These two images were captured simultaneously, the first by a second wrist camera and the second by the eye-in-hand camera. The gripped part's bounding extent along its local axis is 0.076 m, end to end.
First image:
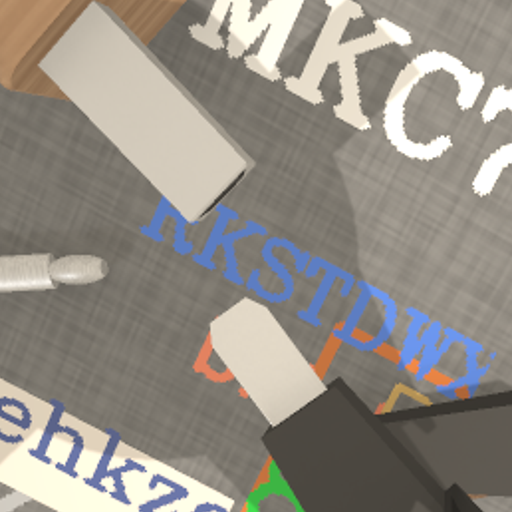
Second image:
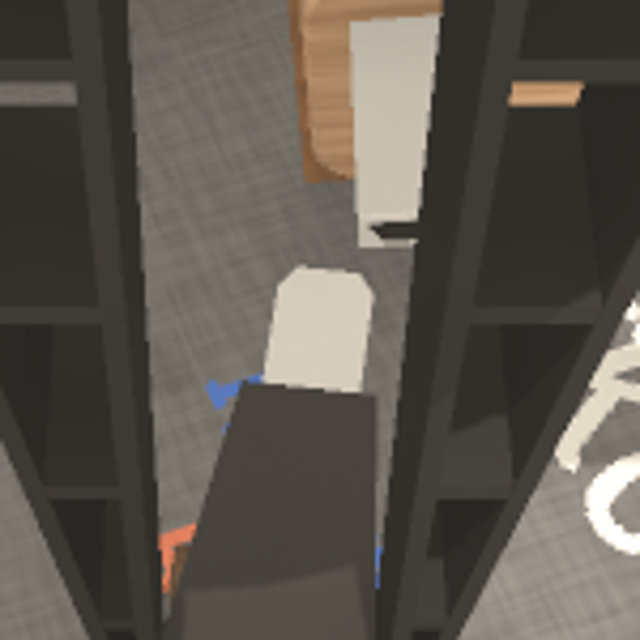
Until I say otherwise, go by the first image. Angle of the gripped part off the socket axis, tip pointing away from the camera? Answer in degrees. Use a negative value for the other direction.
-2.8

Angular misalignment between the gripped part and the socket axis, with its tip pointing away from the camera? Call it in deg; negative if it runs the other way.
-2.8

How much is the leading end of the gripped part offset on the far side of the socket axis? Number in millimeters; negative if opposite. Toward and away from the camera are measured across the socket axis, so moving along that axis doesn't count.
-6.5

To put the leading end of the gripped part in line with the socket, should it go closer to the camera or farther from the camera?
farther

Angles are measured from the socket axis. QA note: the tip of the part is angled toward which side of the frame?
Right

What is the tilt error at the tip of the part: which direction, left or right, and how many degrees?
Right, 7.6°

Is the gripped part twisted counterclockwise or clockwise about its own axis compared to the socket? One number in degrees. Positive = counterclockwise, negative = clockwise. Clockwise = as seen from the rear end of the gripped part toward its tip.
-5.8
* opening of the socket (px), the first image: (224,193)
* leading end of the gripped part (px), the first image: (228,309)
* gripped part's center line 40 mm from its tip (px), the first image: (371,500)
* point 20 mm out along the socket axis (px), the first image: (306,280)
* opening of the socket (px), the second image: (414,230)
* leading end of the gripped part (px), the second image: (328,275)
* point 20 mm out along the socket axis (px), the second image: (422,355)
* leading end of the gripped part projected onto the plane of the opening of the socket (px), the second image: (325,179)
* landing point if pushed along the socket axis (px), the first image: (161,241)
